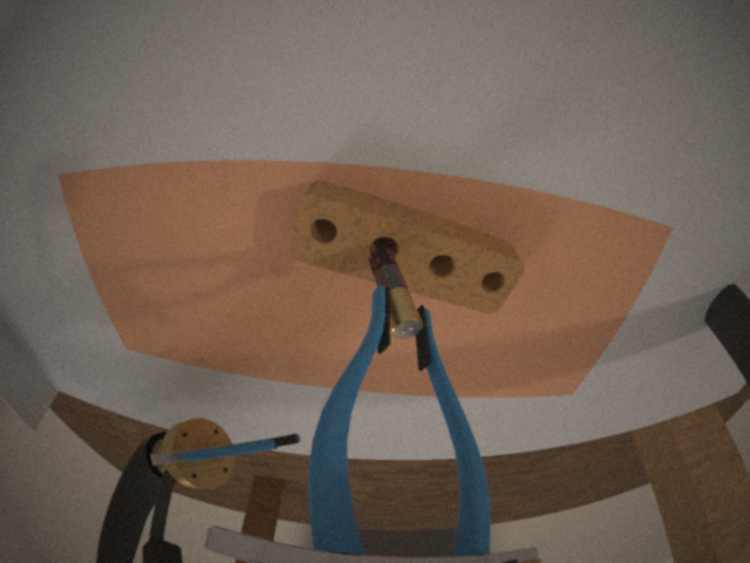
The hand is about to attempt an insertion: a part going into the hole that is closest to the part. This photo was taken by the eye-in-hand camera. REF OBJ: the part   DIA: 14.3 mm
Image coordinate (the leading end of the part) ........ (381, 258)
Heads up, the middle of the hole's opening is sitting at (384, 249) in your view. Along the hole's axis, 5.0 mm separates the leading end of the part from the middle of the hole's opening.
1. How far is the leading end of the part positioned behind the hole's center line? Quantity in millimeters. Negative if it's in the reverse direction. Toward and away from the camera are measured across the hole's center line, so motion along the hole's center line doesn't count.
3

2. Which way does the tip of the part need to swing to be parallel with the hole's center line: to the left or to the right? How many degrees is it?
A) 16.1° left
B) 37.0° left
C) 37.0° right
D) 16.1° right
D

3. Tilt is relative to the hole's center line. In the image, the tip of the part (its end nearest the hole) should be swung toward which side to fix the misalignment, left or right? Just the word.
right

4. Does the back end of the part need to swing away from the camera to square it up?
No

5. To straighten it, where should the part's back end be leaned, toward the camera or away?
It should be leaned toward the camera.
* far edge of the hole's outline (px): (383, 260)
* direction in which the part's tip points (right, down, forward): [-0.24, -0.68, 0.69]
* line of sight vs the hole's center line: 30.0°
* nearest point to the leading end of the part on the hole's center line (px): (383, 254)
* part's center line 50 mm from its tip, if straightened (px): (377, 320)
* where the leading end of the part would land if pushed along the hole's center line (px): (381, 253)
